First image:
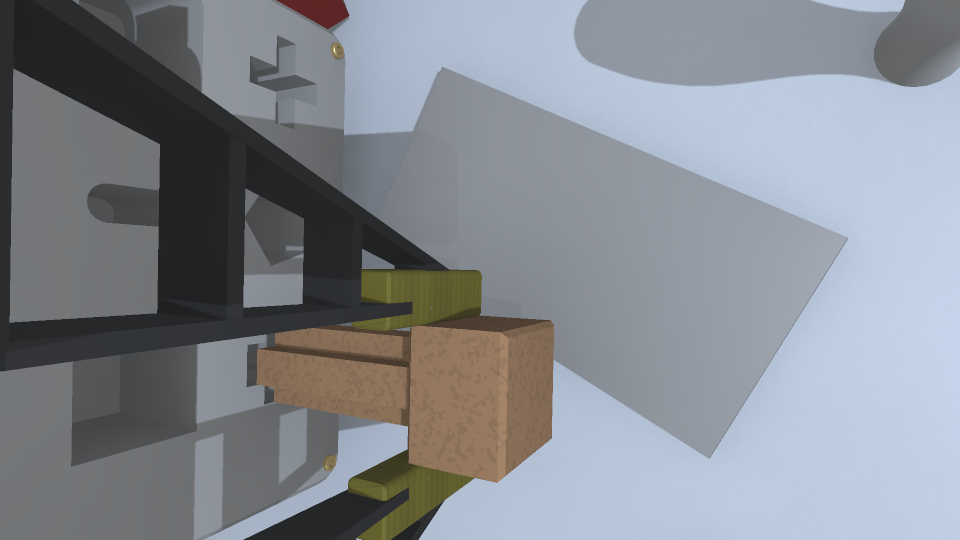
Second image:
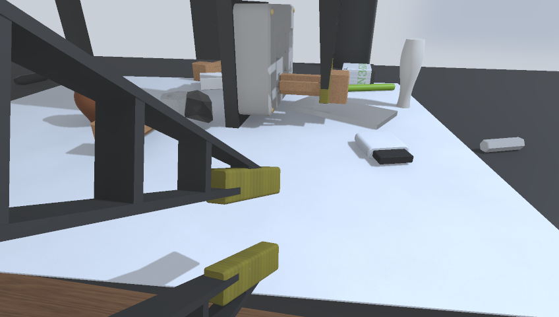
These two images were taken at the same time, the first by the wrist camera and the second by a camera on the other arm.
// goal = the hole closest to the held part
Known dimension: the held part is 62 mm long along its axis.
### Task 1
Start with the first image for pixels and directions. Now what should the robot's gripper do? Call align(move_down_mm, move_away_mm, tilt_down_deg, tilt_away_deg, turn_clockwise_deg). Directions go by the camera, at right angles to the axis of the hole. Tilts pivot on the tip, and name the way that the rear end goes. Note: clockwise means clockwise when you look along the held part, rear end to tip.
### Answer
align(0.0, 0.2, 0, 0, 0)
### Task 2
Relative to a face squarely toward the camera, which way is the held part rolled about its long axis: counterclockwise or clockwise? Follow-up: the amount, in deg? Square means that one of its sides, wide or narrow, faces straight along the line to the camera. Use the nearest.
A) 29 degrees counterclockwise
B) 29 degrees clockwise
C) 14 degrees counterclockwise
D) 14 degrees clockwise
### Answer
C
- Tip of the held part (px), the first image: (284, 360)
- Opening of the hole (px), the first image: (280, 359)
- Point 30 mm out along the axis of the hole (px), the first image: (384, 373)
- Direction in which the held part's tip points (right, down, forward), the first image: [-0.89, -0.02, 0.45]
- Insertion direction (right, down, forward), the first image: [-0.89, -0.02, 0.45]
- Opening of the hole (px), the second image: (278, 83)
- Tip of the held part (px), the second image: (280, 83)
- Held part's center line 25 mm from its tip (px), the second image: (307, 84)
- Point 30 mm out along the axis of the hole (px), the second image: (311, 85)
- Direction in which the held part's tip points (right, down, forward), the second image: [-0.98, -0.09, 0.17]
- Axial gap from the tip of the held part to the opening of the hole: 1.2 mm
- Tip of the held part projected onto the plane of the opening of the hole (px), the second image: (278, 83)
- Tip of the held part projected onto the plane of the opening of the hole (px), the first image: (280, 359)
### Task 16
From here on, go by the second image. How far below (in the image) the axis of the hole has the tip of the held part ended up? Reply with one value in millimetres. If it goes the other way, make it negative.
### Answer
-0.2
